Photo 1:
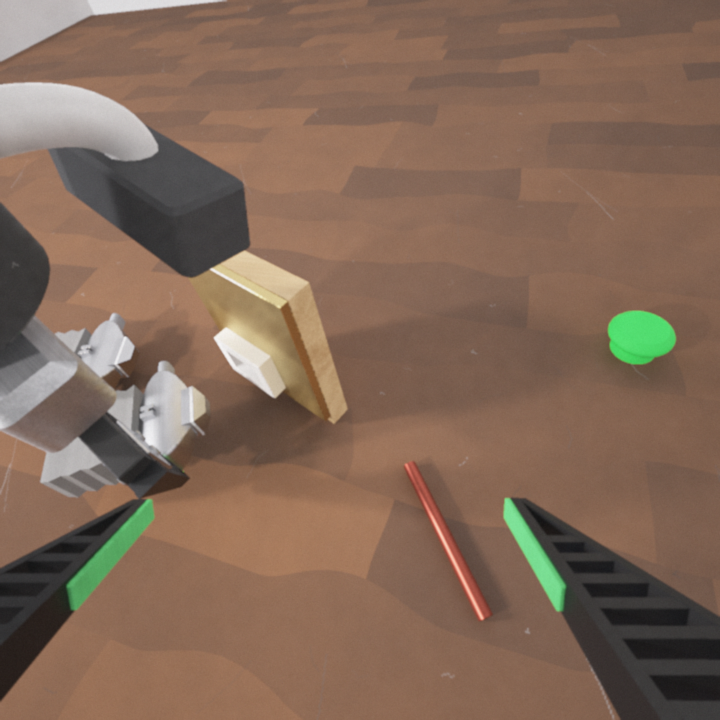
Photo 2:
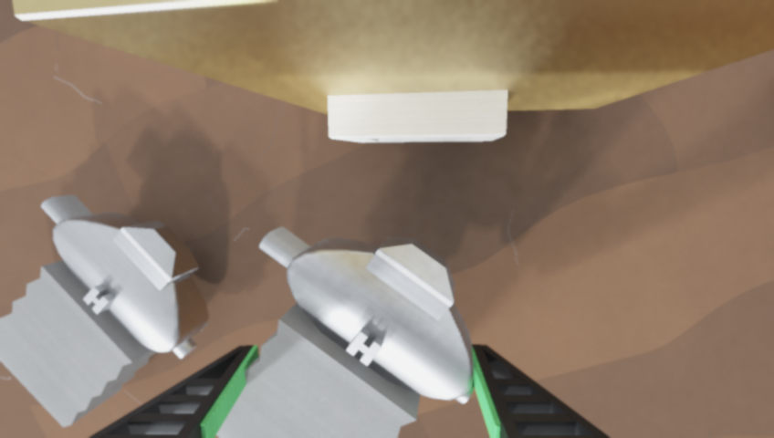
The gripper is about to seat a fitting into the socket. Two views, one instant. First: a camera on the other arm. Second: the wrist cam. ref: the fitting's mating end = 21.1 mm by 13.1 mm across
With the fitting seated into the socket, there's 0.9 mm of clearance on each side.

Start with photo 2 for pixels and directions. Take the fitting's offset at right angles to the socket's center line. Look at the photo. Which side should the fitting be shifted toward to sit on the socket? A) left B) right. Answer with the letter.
A
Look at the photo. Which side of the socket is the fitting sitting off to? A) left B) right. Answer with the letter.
B
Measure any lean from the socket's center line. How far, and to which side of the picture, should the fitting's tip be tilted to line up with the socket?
34° to the left
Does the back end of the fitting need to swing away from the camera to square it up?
No
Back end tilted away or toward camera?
away
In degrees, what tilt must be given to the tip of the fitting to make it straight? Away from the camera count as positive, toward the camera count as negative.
+4°
